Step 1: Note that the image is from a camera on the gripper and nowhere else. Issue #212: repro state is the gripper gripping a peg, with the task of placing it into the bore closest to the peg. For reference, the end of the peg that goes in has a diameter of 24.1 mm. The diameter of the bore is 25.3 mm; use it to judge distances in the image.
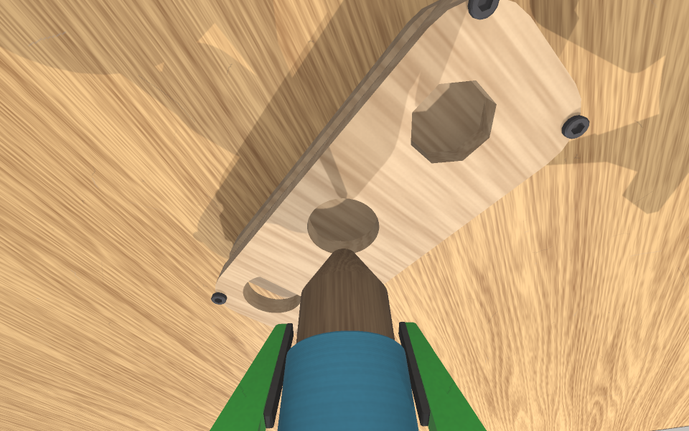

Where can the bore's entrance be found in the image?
[343, 228]
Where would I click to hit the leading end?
[343, 256]
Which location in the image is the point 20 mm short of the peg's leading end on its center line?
[344, 316]
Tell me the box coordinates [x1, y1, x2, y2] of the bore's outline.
[307, 198, 378, 254]
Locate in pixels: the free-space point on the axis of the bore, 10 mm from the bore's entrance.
[343, 248]
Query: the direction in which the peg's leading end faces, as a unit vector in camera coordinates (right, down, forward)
[-0.03, -0.68, 0.73]
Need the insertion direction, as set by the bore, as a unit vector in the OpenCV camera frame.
[-0.01, -0.59, 0.81]
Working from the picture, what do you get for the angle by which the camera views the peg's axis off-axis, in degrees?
51
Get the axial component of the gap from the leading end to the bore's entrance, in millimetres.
13
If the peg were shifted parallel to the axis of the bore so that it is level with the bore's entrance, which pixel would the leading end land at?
[343, 230]
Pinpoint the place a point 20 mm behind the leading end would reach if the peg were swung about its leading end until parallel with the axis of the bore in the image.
[343, 311]
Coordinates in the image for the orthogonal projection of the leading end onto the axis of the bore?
[343, 254]
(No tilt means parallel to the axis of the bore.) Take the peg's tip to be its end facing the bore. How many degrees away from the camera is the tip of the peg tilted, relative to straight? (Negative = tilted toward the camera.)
-7°
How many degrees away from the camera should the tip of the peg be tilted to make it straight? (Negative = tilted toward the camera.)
7°
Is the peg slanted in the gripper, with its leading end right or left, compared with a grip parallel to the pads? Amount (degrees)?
1 deg left
